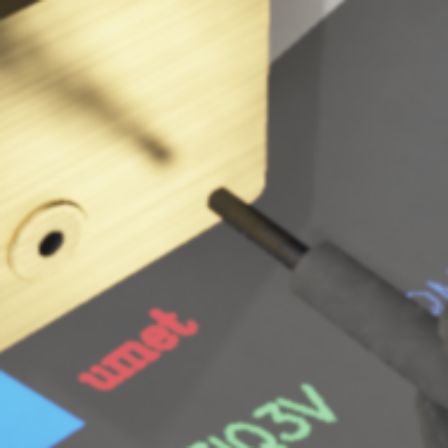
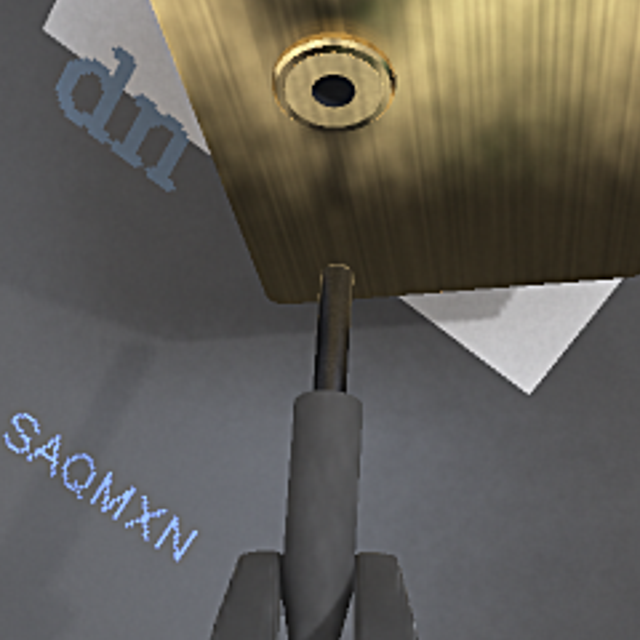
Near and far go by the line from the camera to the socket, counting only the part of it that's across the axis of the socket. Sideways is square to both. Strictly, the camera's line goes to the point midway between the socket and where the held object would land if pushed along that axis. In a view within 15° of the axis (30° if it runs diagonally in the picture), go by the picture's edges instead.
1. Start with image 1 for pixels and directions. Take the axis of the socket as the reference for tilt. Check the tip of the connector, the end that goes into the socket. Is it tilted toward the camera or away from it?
Toward the camera
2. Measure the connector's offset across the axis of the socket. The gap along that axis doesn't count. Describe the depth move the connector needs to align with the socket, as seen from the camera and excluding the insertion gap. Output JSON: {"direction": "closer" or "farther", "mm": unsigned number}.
{"direction": "closer", "mm": 15.6}
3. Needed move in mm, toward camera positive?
15.6 mm
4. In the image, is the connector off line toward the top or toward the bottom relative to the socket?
Toward the top
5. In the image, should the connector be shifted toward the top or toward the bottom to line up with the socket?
Toward the bottom
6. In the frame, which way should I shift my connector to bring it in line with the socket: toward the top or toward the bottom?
bottom
